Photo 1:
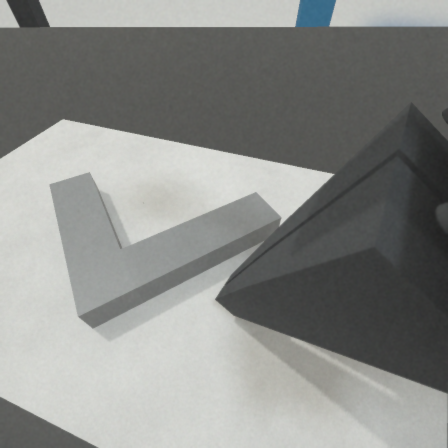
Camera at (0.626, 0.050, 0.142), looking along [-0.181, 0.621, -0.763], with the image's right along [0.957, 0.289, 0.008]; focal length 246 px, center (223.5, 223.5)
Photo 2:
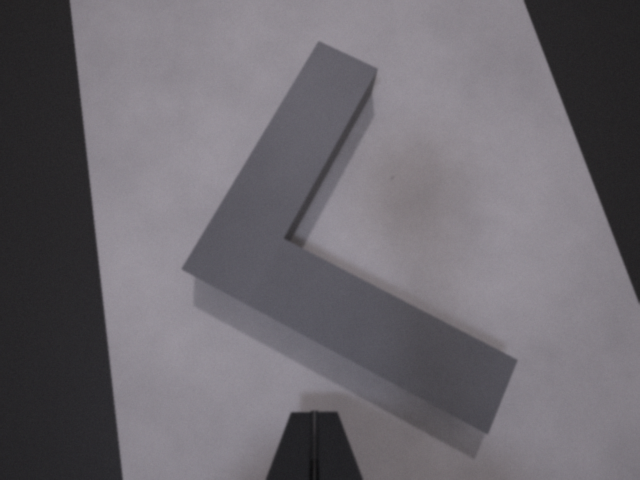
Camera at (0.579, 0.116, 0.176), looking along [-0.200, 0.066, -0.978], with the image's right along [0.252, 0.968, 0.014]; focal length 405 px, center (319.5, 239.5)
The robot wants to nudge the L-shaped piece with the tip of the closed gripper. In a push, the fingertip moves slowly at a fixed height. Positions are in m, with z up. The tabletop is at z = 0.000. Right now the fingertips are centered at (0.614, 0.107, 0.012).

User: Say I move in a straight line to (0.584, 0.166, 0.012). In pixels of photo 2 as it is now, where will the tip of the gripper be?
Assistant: (437, 306)

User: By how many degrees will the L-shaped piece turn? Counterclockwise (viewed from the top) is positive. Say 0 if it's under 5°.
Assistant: 27

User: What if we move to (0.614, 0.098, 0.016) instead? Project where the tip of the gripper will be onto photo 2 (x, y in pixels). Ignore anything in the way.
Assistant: (292, 432)

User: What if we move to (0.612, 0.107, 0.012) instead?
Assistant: (313, 418)
